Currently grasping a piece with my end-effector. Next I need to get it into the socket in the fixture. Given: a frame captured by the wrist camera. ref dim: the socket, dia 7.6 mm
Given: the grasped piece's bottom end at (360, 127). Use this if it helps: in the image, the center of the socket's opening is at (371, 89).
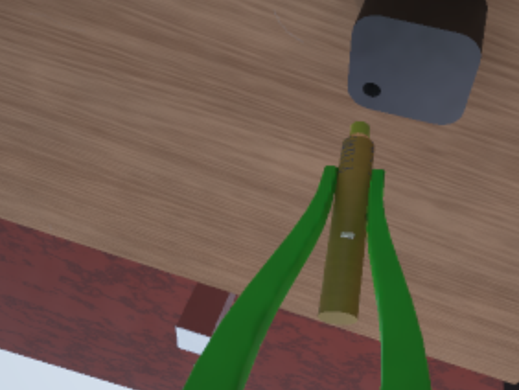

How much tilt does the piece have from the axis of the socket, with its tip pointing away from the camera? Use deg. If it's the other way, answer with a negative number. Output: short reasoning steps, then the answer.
If it were straight, the piece would be seen about 47° from end-on
It's seen about 52° from end-on
Its back end leans 52 - 47 = 5° further from the camera, so its tip points nearer to the camera
Answer: -5
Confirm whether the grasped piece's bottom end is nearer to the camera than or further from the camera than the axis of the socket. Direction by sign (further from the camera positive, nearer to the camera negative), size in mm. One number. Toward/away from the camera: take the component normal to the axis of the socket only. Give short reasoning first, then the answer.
Tip at (360, 127), socket at (371, 89)
Gap along the axis ≈ 23.9 mm
Pushed straight in, it lands at (374, 85)
Its miss has a component of 4.8 px nearer to the camera
Scale that way ≈ 1.84 px/mm
Offset = 4.8 / 1.84 = 2.6 mm
Answer: -2.6
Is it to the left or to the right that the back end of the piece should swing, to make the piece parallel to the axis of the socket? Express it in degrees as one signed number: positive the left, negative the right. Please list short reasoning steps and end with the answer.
Tip at (360, 127)
50 mm back along its center line: (345, 249)
If it were straight, that would be at (323, 238)
The difference has a component of 25.2 px to the right
At about 3.17 px/mm, that's 25.2 / 3.17 = 7.9 mm
Its back end leans asin(7.9 / 50) = 9° that way, so its tip points to the left
Answer: 9
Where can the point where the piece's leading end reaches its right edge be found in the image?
(370, 129)
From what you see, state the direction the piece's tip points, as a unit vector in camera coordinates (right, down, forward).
[0.07, -0.82, 0.57]
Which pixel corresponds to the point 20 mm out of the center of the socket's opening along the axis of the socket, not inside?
(360, 123)
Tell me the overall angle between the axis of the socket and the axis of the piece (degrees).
10°
